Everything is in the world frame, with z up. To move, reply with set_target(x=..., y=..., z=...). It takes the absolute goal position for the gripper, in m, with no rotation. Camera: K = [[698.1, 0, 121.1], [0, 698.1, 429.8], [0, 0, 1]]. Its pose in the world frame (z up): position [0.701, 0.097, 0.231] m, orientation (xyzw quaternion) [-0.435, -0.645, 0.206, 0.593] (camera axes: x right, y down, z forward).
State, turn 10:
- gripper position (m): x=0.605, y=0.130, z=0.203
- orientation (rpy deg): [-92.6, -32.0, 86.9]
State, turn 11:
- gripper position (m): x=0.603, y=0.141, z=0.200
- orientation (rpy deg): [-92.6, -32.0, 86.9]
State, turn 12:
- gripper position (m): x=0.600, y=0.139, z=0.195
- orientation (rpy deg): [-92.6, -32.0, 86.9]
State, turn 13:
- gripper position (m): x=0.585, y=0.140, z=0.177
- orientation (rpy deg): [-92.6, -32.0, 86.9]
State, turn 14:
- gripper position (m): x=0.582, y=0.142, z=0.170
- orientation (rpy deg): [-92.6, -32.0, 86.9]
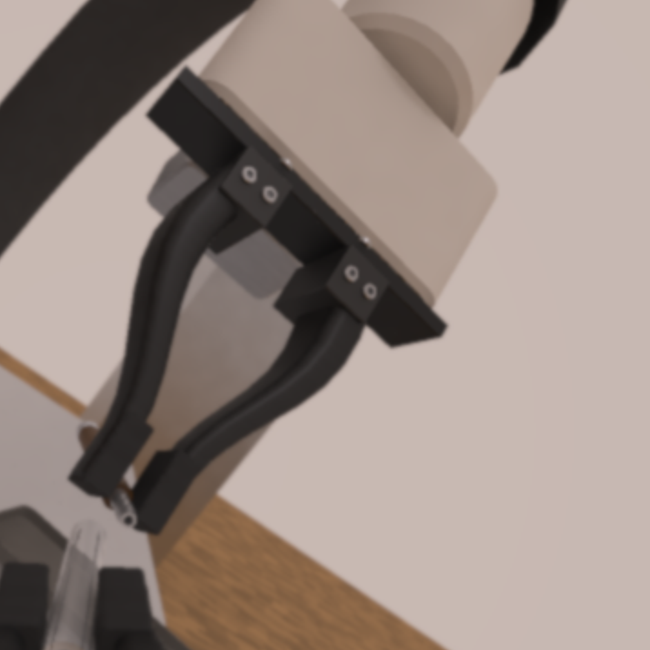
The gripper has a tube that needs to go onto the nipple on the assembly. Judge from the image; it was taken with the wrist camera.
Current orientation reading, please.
[-92.6, -32.0, 86.9]
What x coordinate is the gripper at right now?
0.582 m
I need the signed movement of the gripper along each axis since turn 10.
x=-0.023, y=0.012, z=-0.033
